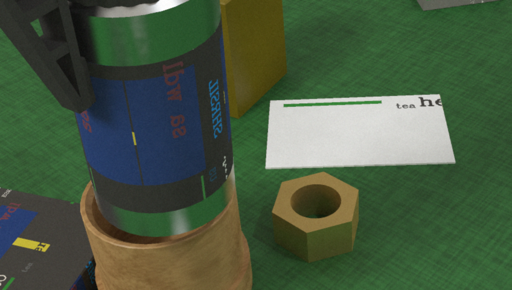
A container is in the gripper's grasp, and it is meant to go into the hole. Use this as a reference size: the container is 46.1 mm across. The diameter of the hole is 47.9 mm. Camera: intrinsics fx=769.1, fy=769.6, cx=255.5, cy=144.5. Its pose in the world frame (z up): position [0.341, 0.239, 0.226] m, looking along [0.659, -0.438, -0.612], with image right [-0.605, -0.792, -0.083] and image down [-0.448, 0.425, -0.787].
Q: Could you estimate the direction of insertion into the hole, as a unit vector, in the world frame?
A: [0.00, 0.00, -1.00]
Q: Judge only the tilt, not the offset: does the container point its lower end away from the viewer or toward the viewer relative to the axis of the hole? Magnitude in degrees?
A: 2° away
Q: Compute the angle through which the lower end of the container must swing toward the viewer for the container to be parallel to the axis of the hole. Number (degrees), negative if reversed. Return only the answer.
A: 2
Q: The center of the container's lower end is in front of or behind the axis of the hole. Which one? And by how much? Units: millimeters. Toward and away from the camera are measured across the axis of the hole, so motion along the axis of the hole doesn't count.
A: 14 mm in front
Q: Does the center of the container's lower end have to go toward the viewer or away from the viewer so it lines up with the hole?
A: Away
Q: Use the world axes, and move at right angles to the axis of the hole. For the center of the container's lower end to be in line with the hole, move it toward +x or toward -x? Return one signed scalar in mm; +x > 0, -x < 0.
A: 14
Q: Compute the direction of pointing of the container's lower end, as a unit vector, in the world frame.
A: [0.05, 0.01, -1.00]
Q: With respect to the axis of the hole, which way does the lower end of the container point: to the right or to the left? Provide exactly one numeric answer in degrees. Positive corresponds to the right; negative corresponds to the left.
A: -2
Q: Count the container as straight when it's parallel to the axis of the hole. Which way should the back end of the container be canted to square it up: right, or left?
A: It should be canted left.
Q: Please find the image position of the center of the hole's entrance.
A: [157, 192]
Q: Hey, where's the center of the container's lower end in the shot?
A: [166, 190]
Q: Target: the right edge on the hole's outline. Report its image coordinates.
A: [223, 177]
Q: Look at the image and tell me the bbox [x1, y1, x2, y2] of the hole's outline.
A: [90, 150, 224, 239]
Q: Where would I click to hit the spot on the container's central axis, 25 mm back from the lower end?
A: [156, 131]
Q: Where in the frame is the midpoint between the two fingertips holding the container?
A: [145, 58]
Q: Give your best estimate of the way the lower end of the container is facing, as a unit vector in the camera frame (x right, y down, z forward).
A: [0.05, 0.77, 0.64]
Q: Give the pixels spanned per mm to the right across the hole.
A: 2.8
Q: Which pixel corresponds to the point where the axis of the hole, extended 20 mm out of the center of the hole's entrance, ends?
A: [148, 147]
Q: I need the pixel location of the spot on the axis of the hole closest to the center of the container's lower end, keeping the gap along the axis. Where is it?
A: [152, 166]
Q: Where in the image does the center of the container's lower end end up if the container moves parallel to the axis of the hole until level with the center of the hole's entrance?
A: [171, 216]
